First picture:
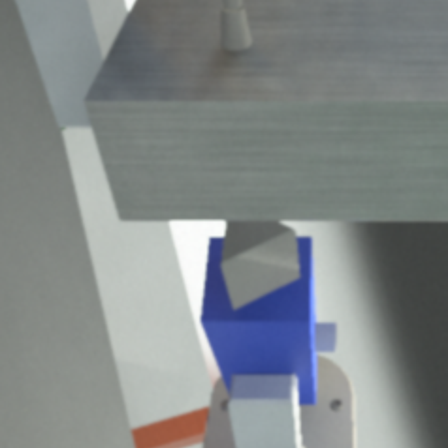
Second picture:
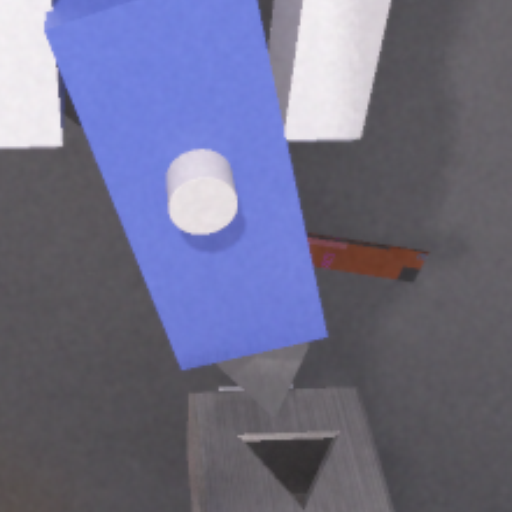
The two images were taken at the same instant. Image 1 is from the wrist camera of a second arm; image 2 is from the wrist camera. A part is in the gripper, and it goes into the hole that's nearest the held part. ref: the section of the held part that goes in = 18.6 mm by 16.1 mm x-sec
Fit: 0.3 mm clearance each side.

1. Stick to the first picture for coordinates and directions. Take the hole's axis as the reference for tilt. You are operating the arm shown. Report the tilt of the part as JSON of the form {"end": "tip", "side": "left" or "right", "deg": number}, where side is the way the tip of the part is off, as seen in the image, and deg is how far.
{"end": "tip", "side": "left", "deg": 2.3}
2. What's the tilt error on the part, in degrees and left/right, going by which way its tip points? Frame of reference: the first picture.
2.3° left
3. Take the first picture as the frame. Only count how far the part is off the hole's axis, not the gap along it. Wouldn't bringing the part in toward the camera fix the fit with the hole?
Yes
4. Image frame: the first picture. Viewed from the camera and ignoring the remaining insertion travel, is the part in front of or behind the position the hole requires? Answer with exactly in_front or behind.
behind
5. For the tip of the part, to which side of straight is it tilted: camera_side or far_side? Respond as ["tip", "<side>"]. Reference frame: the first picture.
["tip", "camera_side"]
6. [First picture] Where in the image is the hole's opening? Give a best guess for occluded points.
[249, 164]
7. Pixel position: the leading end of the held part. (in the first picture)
[247, 228]
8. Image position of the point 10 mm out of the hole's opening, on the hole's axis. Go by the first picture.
[254, 205]
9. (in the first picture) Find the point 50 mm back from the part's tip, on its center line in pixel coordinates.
[266, 323]
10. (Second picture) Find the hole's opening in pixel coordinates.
[293, 457]
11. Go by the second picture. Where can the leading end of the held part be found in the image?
[267, 378]
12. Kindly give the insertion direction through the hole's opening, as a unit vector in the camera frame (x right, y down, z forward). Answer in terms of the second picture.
[0.05, 0.70, 0.72]
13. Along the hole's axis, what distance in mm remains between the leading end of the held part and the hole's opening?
22.3 mm
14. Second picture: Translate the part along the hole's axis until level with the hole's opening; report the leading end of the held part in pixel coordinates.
[258, 447]
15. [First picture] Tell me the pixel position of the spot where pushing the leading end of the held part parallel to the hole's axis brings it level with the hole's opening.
[237, 143]
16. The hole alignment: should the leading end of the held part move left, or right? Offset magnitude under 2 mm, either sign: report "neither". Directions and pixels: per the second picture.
right
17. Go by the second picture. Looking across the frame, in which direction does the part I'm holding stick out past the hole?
To the left.
